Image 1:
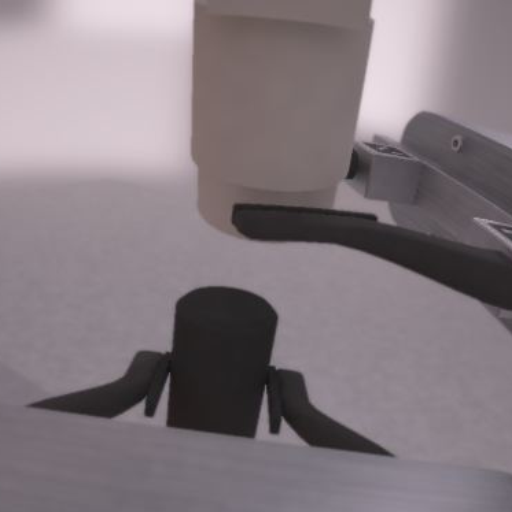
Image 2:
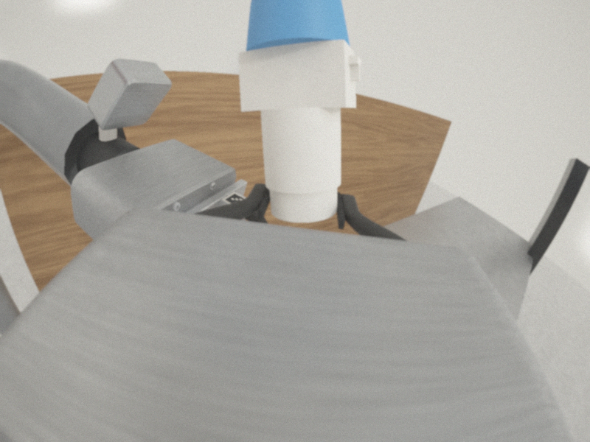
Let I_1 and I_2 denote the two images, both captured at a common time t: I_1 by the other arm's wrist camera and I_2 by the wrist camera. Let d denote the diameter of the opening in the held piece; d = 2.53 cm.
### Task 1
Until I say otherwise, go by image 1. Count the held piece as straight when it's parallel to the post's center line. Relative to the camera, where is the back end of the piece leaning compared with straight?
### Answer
Toward the camera
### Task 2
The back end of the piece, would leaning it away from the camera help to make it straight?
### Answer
Yes
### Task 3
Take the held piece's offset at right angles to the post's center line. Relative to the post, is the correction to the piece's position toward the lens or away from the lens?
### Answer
Toward the lens
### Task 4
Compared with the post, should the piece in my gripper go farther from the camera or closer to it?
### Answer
It should go closer to the camera.
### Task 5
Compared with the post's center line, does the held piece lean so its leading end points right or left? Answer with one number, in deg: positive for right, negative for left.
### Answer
2
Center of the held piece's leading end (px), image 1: x=264, y=208
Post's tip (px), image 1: x=228, y=302
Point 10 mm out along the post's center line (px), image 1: x=233, y=263
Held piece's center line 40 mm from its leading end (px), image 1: x=282, y=32
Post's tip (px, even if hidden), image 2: x=295, y=245
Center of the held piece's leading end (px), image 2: x=304, y=210
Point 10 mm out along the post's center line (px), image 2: x=299, y=229
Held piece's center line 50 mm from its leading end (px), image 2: x=300, y=97
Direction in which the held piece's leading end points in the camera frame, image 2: [0.04, 0.92, 0.39]
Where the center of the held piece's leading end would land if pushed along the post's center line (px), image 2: x=293, y=250
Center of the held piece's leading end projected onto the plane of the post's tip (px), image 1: x=250, y=304
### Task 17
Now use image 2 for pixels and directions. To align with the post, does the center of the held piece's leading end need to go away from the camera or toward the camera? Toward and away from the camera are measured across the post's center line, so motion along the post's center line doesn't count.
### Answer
Away
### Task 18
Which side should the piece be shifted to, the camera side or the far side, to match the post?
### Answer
The far side, 5 mm.
